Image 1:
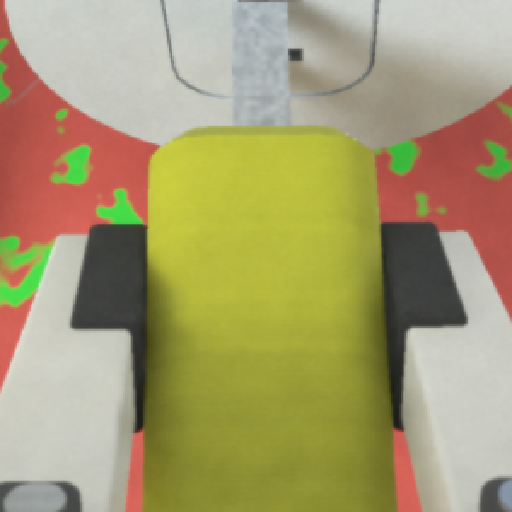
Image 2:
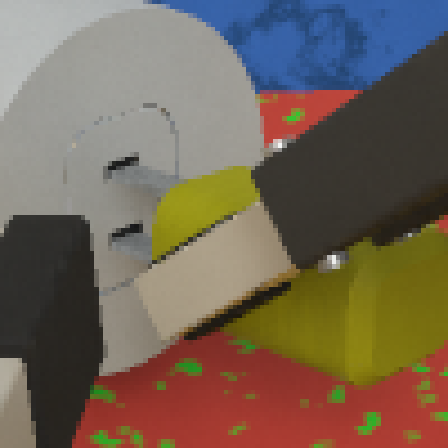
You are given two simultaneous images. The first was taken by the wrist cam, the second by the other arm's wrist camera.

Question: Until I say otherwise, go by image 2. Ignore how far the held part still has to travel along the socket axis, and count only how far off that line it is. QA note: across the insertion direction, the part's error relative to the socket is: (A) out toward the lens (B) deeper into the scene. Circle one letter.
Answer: A
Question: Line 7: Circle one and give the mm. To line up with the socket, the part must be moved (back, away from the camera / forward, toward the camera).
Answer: Back, away from the camera, 1.3 mm
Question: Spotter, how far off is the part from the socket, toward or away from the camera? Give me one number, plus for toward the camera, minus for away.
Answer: +1.3 mm
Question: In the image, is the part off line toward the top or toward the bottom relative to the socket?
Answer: Toward the bottom
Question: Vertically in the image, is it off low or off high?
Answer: Low
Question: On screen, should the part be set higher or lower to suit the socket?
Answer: higher
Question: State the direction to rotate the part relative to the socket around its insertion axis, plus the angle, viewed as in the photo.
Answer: counterclockwise, 3.0°
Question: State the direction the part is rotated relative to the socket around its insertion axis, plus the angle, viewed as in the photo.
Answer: clockwise, 3.0°
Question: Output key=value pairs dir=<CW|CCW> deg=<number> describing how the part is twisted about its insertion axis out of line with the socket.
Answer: dir=CW deg=3.0
